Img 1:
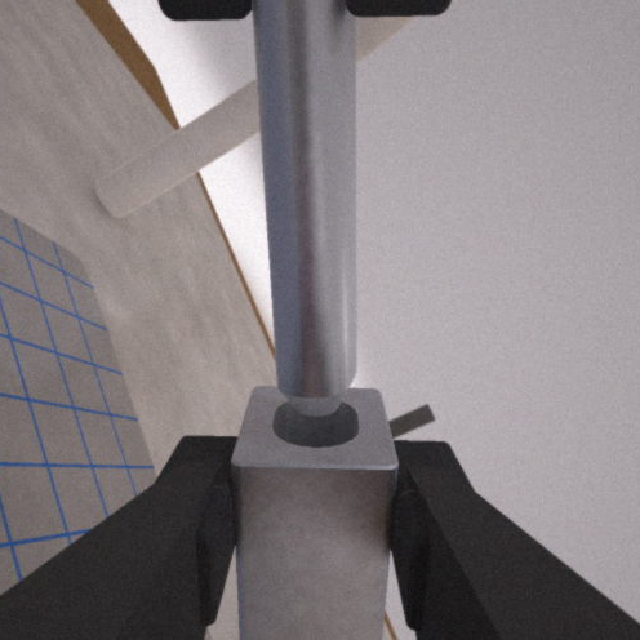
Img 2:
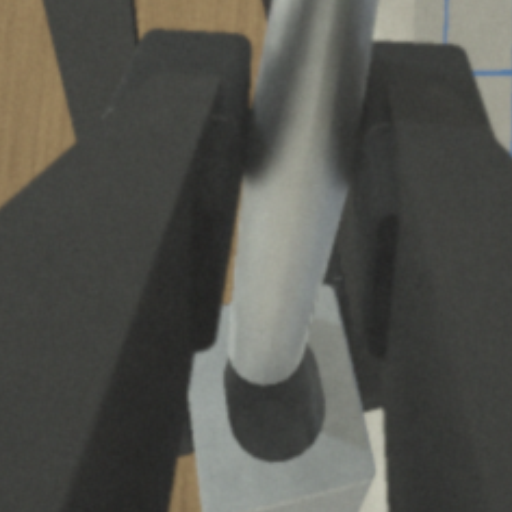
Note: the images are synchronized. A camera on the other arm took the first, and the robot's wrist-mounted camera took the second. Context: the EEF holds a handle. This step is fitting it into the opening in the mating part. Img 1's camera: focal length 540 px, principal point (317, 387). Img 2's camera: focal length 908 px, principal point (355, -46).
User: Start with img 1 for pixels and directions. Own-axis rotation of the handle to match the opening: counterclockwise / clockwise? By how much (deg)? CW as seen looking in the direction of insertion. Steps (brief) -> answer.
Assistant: Across its leading end, its midline runs from (298, 401) to (339, 405)
Matched to the opening, that would run from (297, 403) to (339, 402)
So it's rolled about 14° clockwise
Final answer: counterclockwise, 14°

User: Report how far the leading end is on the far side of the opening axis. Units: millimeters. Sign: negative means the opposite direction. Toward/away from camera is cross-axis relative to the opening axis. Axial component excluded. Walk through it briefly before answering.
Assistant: Img 1: leading end at (318, 403), opening at (315, 420)
Img 2: leading end at (265, 339), opening at (274, 392)
Let g be the gap along the axis, d the offset away from img 1's camera, and s the offset to the right in img 1
s ≈ 0.4 mm
In img 1 it looks 2.4 mm out along the axis: 0.89 g + 0.45 d = 2.4
In img 2 it looks 6.4 mm out along the axis: 0.27 g - 0.93 d - 0.24 s = 6.4
Solving: g = 5.4 mm, d = -5.4 mm
Final answer: -5.4

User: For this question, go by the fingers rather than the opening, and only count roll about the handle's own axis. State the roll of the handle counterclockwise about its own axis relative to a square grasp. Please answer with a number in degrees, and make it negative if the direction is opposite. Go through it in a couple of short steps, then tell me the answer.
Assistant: Across its leading end, its midline runs from (298, 401) to (339, 405)
Square in the fingers, that would run from (298, 401) to (339, 405)
So it's rolled about 0°
Final answer: 0
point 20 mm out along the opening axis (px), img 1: (318, 292)
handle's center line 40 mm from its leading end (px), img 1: (308, 81)
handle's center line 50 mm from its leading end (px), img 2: (299, 150)
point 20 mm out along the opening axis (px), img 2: (277, 342)
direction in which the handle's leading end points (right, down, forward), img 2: [-0.14, 0.67, 0.73]
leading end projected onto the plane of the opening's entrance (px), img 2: (264, 352)
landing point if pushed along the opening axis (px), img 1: (317, 436)
